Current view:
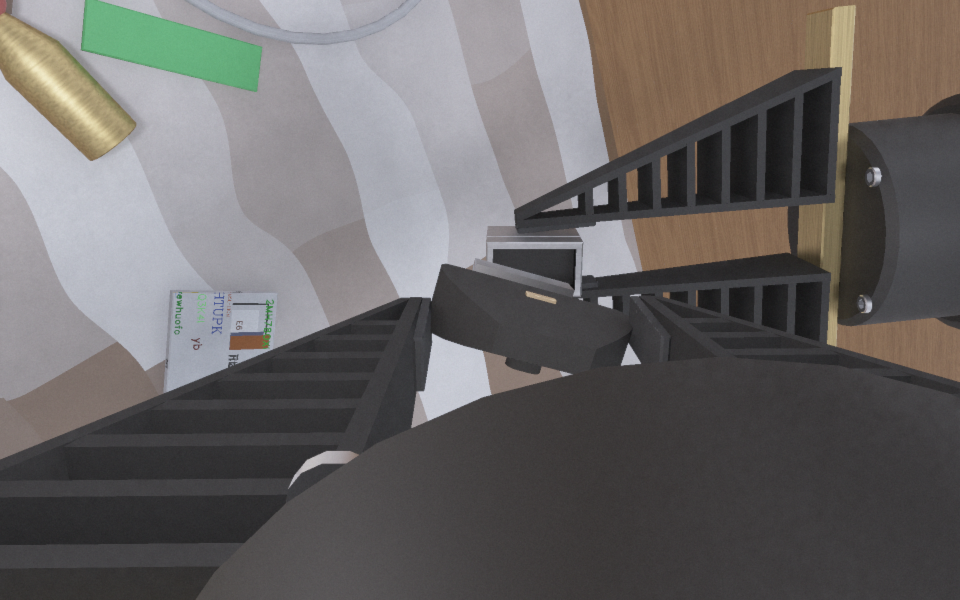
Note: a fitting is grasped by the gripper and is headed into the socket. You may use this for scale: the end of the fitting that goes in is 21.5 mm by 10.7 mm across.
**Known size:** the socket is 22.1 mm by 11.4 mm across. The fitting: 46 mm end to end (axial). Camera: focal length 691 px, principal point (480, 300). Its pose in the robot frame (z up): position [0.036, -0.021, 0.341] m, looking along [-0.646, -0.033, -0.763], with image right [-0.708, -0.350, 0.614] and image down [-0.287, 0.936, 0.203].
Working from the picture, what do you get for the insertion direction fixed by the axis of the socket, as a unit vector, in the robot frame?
[-0.56, -0.31, -0.77]
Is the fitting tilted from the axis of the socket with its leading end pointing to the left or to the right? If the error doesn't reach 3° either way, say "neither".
left
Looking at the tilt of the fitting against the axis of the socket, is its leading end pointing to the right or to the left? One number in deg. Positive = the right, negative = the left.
-4.8
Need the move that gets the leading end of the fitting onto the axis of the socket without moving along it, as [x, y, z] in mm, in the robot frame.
[-5.1, 0.2, 3.6]
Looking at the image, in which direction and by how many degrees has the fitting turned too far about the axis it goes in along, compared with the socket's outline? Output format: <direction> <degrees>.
clockwise 16.2
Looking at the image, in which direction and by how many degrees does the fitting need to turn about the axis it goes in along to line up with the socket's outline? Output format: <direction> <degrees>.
counterclockwise 16.2
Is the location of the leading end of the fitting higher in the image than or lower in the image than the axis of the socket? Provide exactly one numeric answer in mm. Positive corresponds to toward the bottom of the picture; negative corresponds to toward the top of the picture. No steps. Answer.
-2.4
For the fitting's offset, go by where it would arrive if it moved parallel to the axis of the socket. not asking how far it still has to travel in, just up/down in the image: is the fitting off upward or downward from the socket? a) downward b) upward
b
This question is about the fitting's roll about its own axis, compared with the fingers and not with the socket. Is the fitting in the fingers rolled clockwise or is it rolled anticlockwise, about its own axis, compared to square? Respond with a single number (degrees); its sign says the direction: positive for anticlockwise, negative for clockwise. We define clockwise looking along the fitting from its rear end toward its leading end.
-16.2
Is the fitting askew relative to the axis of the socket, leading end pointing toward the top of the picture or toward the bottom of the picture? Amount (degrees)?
4.3° down
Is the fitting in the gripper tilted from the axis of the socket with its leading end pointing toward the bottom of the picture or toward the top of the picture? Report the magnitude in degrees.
4.3° down
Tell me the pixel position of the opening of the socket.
(534, 269)
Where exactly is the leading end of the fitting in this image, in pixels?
(514, 292)
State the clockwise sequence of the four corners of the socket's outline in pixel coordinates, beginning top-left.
(492, 248), (576, 249), (574, 290), (492, 290)
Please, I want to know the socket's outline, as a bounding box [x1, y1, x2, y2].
[492, 248, 576, 290]
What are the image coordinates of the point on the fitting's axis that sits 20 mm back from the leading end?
(525, 313)
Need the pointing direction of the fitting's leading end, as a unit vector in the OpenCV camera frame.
[-0.05, -0.21, 0.98]
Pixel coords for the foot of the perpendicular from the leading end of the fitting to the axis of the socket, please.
(540, 303)
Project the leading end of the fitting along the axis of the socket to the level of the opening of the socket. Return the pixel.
(512, 260)
